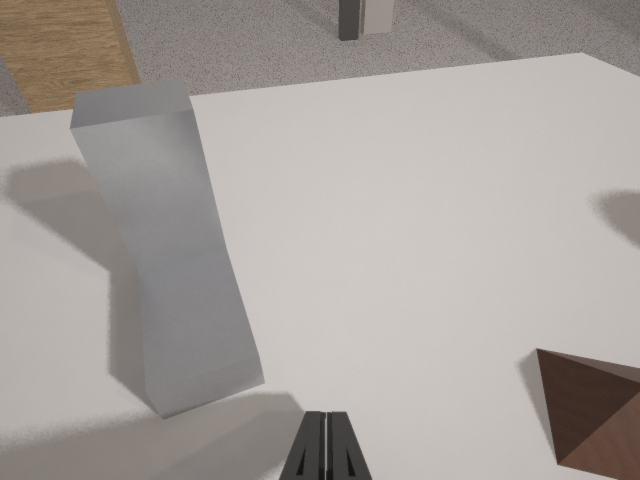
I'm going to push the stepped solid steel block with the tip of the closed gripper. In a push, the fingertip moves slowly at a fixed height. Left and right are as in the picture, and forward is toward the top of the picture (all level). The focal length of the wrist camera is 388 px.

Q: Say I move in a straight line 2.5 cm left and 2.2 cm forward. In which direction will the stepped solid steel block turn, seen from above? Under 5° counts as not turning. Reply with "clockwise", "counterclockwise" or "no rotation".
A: no rotation

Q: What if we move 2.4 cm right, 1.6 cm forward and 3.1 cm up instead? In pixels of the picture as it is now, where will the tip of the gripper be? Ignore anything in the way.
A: (419, 312)
